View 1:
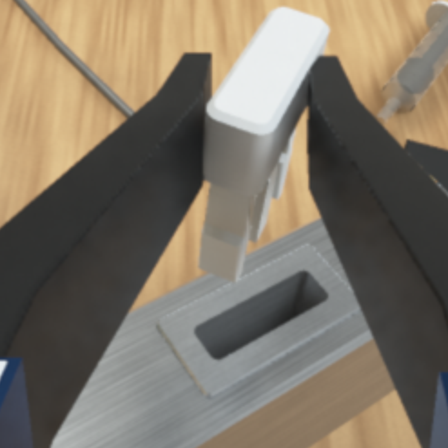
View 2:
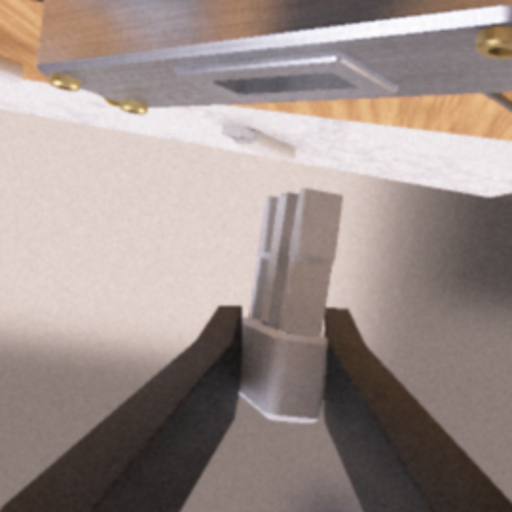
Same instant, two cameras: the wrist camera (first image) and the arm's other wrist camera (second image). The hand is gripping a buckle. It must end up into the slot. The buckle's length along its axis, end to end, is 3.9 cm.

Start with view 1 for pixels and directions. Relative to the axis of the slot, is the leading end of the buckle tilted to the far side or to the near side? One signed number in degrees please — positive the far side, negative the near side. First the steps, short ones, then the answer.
If it were straight, the buckle would be seen about 40° from end-on
It's seen about 40° from end-on
Its back end leans 40 - 40 = 0°
Answer: 0

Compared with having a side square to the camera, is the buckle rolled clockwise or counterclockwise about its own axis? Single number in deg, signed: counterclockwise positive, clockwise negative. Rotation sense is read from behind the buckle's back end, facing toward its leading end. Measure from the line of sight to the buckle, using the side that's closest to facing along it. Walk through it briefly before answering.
Across its leading end, its midline runs from (223, 220) to (260, 234)
Square to the camera, that would run from (222, 223) to (262, 231)
So it's rolled about 13° clockwise
Answer: -13

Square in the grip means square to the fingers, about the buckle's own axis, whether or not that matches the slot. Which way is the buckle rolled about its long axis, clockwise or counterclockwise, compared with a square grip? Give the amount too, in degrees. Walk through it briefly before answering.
Across its leading end, its midline runs from (223, 220) to (260, 234)
Square in the fingers, that would run from (222, 225) to (262, 229)
So it's rolled about 19° clockwise
Answer: 19 deg clockwise

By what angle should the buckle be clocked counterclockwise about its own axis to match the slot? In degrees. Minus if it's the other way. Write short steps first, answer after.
Across its leading end, its midline runs from (223, 220) to (260, 234)
Matched to the slot, that would run from (230, 214) to (253, 241)
So it's rolled about 33° counterclockwise
Answer: -33

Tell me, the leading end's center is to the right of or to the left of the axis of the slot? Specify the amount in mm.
7.0 mm left

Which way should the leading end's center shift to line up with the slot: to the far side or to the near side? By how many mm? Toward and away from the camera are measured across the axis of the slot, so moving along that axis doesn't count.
4.5 mm to the near side

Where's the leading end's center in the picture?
(242, 227)

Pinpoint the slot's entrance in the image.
(263, 312)

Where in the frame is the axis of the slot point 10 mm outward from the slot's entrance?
(270, 280)

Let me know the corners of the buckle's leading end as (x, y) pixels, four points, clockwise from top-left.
(247, 177), (282, 190), (236, 283), (197, 268)

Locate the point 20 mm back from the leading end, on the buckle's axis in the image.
(256, 148)

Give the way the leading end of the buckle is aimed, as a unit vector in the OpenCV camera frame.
[-0.13, 0.75, 0.65]

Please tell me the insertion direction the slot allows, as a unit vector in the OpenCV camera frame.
[-0.13, 0.75, 0.65]

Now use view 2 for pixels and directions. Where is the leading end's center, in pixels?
(302, 195)

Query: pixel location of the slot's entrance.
(281, 84)

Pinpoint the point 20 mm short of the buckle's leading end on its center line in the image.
(285, 304)

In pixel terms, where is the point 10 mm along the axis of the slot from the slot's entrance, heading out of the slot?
(272, 143)

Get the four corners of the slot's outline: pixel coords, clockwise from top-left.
(209, 81), (331, 72), (359, 87), (240, 94)

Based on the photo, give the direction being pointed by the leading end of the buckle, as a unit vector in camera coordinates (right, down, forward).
[0.15, -0.98, -0.09]

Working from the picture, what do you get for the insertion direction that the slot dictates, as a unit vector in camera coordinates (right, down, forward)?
[0.15, -0.98, -0.09]

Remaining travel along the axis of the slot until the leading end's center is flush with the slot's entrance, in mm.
17.5 mm

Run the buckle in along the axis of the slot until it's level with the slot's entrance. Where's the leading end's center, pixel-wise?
(317, 97)

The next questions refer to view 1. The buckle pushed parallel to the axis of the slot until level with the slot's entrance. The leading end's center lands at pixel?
(231, 285)

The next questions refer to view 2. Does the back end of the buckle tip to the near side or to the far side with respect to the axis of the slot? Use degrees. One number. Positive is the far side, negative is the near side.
0
